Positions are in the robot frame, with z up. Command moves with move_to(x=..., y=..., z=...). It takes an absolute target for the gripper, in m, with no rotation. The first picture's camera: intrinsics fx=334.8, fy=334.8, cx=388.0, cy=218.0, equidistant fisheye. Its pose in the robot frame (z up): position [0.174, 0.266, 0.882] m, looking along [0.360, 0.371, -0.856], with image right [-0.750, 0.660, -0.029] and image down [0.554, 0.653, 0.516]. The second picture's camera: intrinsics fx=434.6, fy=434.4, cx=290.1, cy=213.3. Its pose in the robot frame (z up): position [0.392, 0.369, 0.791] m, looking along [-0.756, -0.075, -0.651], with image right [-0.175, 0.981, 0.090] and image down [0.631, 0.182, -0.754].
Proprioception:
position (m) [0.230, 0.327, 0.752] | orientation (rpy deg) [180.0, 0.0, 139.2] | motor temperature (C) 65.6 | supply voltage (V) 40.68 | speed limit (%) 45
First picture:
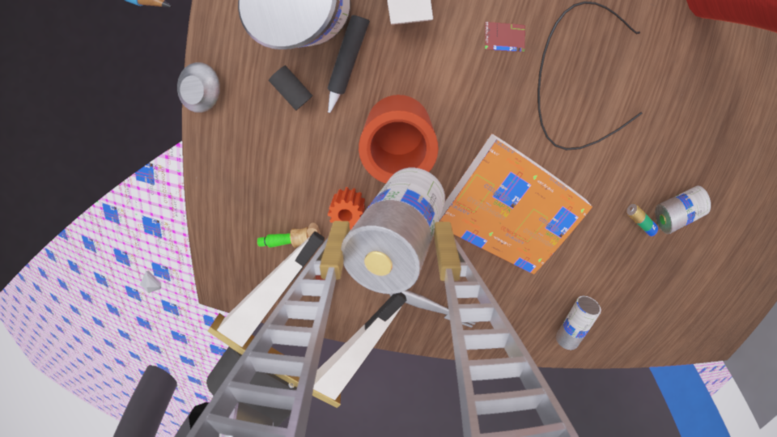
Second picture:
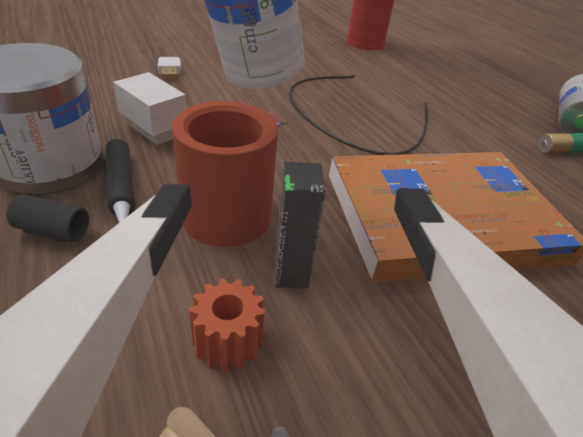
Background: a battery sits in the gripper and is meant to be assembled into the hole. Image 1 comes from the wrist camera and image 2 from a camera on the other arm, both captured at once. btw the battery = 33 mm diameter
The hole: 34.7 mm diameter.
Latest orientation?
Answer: [180.0, 0.0, 139.2]
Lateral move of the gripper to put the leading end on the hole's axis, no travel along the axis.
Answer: move_to(x=0.227, y=0.310, z=0.752)
